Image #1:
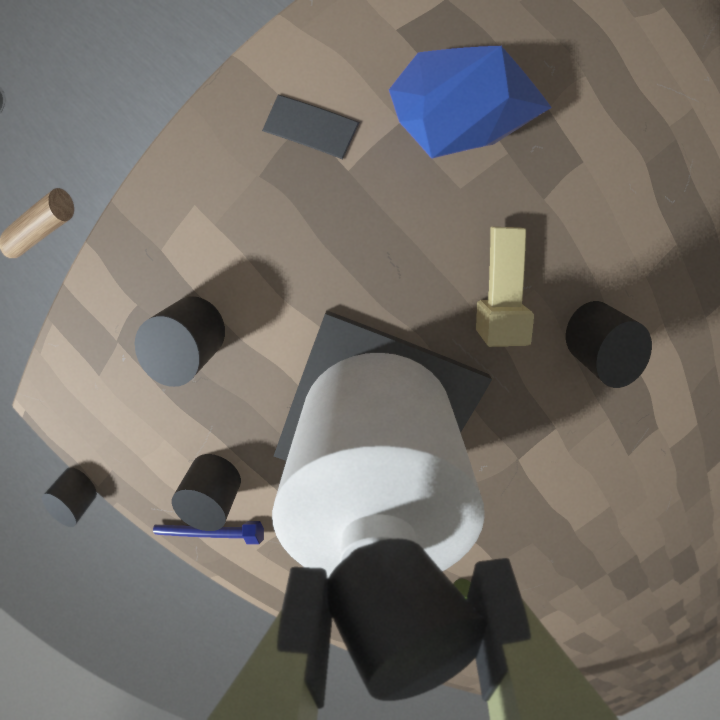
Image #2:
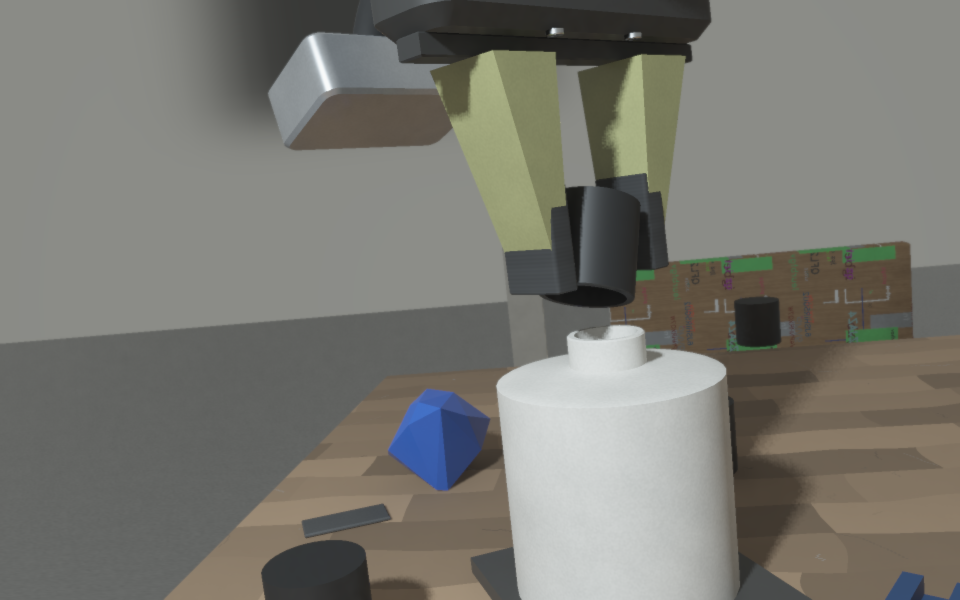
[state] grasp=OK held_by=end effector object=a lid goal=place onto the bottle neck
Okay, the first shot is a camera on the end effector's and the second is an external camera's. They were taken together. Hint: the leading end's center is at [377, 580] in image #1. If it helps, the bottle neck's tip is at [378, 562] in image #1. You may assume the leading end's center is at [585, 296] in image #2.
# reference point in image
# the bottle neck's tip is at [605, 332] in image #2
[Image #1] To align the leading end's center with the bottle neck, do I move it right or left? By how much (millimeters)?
right, 0.4 mm

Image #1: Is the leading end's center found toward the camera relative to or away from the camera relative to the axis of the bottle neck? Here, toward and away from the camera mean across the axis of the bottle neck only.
toward

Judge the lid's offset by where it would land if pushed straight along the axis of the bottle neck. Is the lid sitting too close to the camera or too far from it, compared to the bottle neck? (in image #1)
Too close

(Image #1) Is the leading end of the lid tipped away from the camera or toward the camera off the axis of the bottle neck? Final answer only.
away

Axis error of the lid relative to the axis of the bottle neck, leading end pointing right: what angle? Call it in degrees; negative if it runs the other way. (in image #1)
-23

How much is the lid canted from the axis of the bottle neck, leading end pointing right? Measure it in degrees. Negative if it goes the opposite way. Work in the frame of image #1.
-23
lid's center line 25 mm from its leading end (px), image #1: [423, 651]
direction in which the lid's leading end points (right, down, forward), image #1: [-0.36, -0.22, 0.90]
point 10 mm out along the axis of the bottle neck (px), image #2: [602, 299]
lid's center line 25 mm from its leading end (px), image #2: [591, 216]
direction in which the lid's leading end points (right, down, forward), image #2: [-0.10, 0.97, -0.23]
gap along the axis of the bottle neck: 10.6 mm
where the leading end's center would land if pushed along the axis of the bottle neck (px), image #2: [588, 331]
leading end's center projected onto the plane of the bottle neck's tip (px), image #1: [377, 549]

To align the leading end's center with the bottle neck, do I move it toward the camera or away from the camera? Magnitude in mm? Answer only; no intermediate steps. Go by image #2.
toward, 3.8 mm

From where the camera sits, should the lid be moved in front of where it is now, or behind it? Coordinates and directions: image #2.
in front
